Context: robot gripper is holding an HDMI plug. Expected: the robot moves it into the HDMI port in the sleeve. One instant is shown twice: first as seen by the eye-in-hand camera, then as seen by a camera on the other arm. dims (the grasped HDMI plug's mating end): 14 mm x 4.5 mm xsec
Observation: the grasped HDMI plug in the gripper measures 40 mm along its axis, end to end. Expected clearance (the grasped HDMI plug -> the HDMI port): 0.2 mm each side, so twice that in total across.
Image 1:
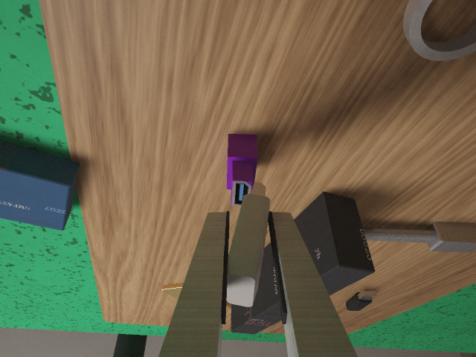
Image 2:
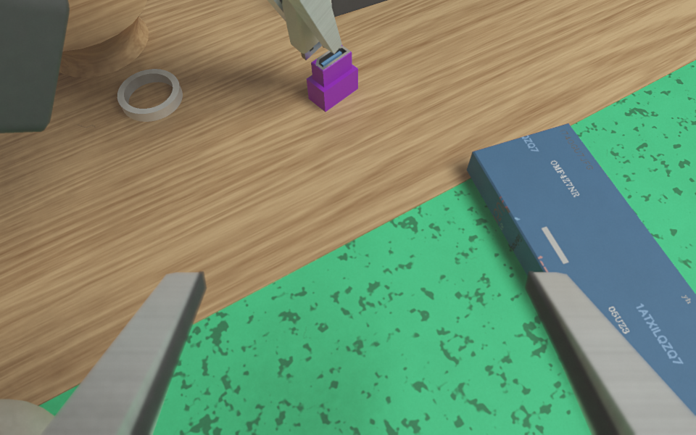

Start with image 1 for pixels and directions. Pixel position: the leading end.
(259, 196)
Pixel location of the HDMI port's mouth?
(241, 194)
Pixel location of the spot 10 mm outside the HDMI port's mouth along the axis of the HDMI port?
(241, 215)
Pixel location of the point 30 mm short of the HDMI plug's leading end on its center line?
(245, 262)
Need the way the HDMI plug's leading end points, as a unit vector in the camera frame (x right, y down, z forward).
[0.19, -0.63, 0.75]
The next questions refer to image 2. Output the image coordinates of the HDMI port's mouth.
(331, 56)
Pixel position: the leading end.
(313, 47)
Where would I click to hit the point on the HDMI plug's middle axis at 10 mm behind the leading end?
(311, 33)
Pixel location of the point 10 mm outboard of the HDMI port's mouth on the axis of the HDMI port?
(330, 38)
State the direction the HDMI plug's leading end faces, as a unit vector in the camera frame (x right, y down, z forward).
[0.02, 0.25, 0.97]
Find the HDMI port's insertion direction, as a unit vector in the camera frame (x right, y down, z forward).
[0.01, 0.51, 0.86]
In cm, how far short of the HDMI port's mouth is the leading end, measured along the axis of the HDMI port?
0.38 cm
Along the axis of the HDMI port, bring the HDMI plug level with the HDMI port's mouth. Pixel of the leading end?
(314, 54)
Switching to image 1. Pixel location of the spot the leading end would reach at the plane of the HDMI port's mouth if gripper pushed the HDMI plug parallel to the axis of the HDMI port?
(258, 188)
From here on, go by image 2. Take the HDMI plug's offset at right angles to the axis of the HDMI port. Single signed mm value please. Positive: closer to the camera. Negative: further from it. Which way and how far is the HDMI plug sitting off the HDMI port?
-2.2
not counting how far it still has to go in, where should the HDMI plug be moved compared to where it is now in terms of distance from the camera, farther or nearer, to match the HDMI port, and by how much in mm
nearer, 2.2 mm
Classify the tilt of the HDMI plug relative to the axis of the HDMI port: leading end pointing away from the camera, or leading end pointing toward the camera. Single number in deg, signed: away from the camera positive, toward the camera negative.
16
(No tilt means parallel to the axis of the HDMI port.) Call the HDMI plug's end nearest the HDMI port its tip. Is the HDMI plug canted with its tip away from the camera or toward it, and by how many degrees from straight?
Tip away from the camera, 16°
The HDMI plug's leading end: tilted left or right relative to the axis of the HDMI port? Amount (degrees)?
Right, 1°
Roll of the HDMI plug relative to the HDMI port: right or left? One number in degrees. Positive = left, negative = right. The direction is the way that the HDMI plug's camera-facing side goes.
-3
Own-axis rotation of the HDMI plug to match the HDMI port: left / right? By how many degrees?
Left, 3°
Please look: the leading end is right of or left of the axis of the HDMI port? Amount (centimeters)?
Left, 0.75 cm
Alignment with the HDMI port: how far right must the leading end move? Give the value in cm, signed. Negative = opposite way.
0.75
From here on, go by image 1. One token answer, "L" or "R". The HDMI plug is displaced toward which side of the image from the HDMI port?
R
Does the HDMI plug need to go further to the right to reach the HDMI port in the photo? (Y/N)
N
